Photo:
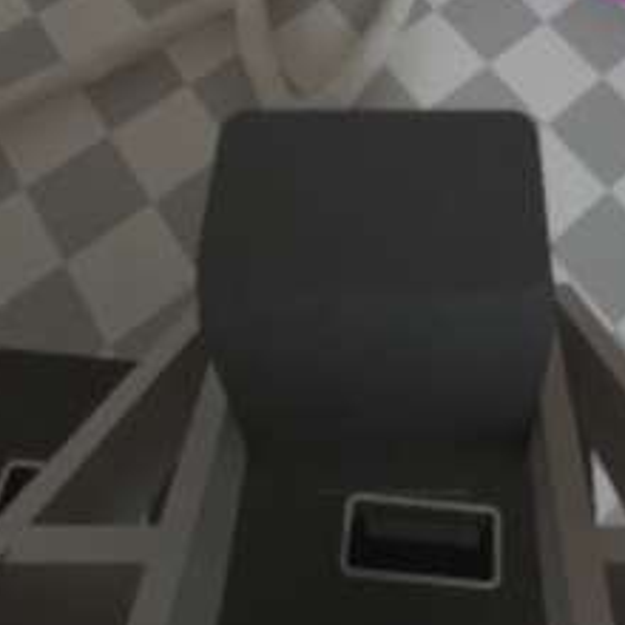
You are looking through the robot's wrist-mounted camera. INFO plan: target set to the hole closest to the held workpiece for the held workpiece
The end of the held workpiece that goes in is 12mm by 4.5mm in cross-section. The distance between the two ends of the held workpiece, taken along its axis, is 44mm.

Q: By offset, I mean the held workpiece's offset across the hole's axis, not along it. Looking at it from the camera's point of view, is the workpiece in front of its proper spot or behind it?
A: behind
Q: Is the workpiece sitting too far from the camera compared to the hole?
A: Yes
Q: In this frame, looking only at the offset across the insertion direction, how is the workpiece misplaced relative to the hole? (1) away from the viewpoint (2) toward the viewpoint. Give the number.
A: 1
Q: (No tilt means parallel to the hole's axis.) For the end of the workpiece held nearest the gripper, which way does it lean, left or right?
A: left
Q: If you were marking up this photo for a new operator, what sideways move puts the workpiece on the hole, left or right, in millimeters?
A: Right, 3.0 mm
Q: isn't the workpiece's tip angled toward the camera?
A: no
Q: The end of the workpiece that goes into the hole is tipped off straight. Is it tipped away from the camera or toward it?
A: away
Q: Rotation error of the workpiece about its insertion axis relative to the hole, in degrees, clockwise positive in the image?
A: -4
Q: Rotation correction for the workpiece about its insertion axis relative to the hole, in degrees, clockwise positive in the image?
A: +4
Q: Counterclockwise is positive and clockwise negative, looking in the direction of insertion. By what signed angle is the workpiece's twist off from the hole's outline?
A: +4°
